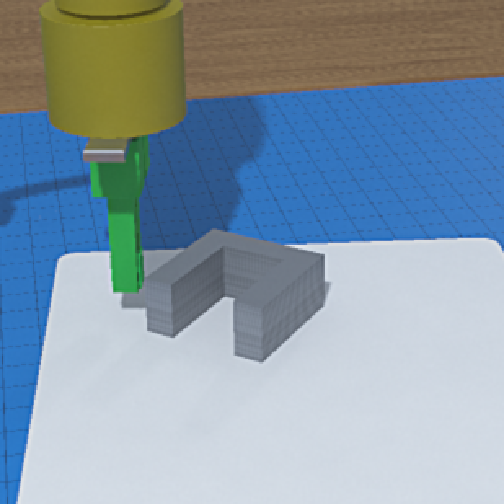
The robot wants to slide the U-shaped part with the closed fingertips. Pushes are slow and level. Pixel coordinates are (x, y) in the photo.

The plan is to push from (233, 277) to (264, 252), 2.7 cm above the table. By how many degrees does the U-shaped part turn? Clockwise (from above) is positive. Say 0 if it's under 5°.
0
